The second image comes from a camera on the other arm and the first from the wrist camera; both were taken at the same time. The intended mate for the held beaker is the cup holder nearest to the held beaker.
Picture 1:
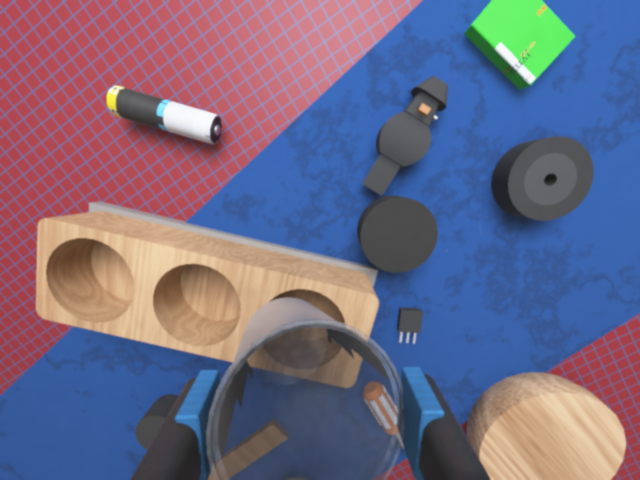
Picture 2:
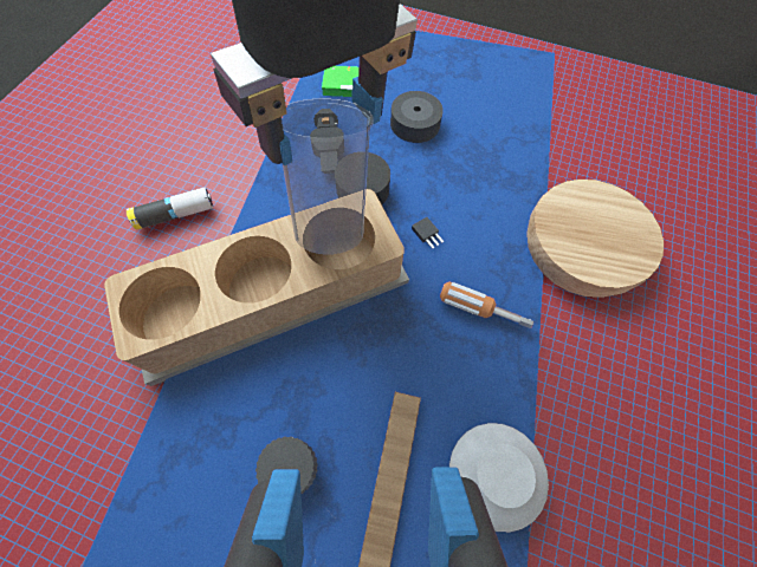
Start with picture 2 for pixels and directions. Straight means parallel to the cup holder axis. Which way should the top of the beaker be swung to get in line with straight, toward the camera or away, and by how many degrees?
Toward the camera, 21°

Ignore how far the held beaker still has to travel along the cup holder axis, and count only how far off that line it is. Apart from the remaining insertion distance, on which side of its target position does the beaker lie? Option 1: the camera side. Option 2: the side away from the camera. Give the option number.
1

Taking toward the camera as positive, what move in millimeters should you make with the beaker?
-2.7 mm

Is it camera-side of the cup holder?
Yes.

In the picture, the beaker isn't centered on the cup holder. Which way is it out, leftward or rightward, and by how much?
Leftward, 6.5 mm

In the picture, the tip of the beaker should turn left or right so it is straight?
right

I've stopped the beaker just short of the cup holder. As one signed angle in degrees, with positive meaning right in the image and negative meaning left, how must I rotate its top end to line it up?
-5°
